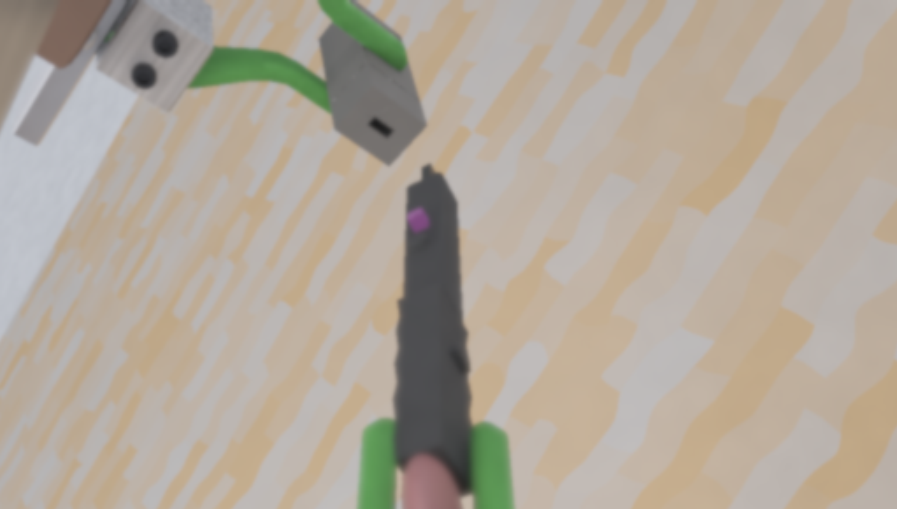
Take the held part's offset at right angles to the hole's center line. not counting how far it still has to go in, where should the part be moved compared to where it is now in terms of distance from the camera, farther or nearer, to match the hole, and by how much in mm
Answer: farther, 4.9 mm
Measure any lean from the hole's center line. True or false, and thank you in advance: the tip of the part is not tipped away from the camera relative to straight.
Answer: False
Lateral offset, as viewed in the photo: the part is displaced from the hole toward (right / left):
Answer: Right
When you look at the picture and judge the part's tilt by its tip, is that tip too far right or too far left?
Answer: The tip is too far right.
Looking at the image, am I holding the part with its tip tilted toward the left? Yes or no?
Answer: No
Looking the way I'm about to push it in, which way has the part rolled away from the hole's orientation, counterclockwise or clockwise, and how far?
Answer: Clockwise, 21°.
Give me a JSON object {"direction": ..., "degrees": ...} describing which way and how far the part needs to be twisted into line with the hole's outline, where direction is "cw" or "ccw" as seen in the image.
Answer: {"direction": "ccw", "degrees": 21}
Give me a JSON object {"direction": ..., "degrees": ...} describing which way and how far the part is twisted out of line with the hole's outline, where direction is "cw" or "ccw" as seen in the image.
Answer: {"direction": "cw", "degrees": 21}
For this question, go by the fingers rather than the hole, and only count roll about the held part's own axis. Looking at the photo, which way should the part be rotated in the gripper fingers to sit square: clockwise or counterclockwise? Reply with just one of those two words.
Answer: clockwise
